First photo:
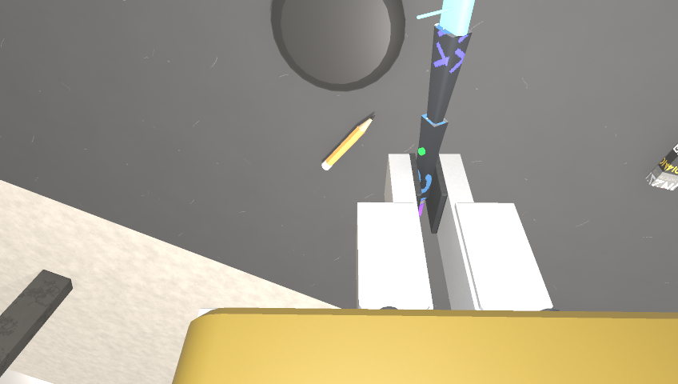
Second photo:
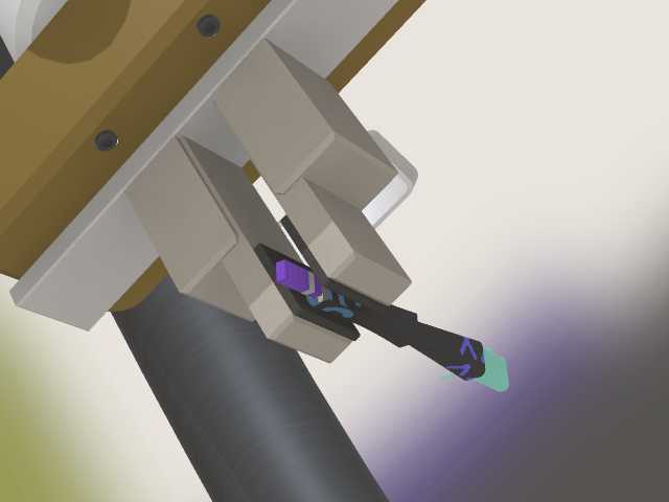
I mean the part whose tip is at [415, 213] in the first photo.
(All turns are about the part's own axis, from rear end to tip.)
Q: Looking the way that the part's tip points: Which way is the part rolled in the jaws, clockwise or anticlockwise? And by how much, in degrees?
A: Anticlockwise, 28°
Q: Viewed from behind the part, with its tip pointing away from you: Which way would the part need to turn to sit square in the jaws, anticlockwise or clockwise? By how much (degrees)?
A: Clockwise, 28°
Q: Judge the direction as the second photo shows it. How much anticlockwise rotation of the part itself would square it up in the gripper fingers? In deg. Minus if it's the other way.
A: 28
